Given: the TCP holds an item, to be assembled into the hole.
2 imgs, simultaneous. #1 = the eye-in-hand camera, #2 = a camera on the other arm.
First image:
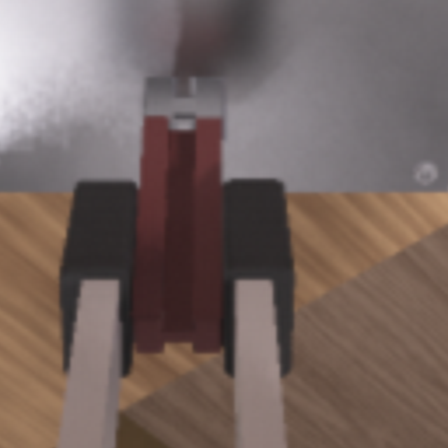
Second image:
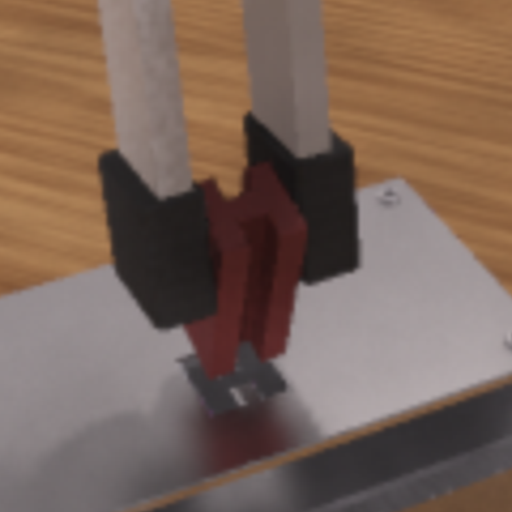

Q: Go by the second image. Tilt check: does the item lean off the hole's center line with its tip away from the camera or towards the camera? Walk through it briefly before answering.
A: If it were straight, the item would be seen about 49° from end-on
It's seen about 33° from end-on
Its back end leans 49 - 33 = 16° towards the camera, so its tip points away from the camera
Final answer: away
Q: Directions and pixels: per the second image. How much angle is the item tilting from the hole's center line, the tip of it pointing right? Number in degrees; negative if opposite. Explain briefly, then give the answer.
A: Tip at (230, 335)
30 mm back along its center line: (245, 215)
If it were straight, that would be at (221, 174)
The difference has a component of 21.5 px right
At about 7.22 px/mm, that's 21.5 / 7.22 = 3.0 mm
Its back end leans asin(3.0 / 30) = 6° that way, so its tip points left
Final answer: -6
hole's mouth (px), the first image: (183, 110)
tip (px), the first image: (182, 135)
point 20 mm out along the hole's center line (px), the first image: (181, 197)
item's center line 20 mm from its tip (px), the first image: (180, 252)
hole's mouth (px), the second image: (235, 373)
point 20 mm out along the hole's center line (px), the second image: (229, 272)
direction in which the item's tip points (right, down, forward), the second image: [-0.08, 0.58, 0.81]
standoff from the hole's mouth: 7.1 mm
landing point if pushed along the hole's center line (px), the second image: (232, 370)
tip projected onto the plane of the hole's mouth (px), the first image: (183, 107)
